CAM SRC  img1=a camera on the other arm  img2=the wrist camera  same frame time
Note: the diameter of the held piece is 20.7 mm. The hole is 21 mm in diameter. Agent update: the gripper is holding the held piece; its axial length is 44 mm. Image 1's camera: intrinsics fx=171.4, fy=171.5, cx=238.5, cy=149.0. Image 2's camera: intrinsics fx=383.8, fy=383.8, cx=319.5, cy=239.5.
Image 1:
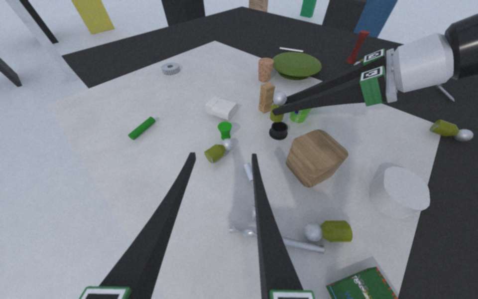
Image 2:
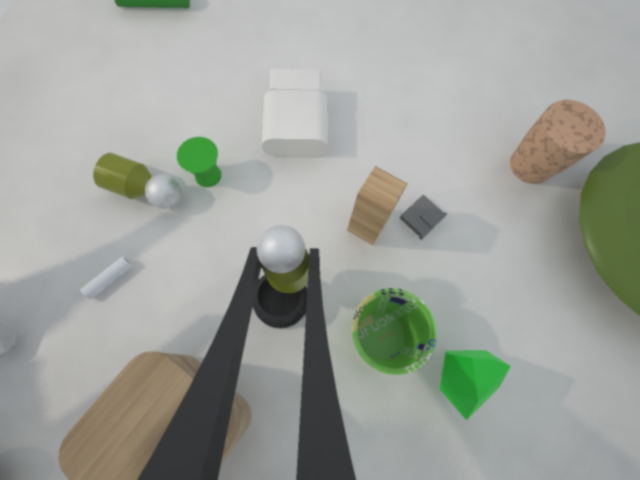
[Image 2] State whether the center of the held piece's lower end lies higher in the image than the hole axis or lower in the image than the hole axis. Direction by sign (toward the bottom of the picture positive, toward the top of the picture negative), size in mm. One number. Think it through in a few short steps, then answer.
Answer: Lower end at (288, 271), hole at (279, 294)
Gap along the axis ≈ 10.6 mm
Pushed straight in, it lands at (289, 276)
Its miss has a component of 18.1 px toward the top of the picture
Scale that way ≈ 2.0 px/mm
Offset = 18.1 / 2.0 = 9.0 mm
Answer: -9.0
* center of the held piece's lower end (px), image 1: (276, 117)
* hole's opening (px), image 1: (279, 126)
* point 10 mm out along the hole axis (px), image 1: (280, 121)
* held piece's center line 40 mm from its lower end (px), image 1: (280, 95)
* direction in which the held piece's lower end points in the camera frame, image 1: [0.03, 0.61, 0.79]
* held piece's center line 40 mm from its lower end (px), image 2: (280, 244)
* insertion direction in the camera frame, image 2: [-0.03, 0.32, 0.95]
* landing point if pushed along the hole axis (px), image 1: (275, 122)
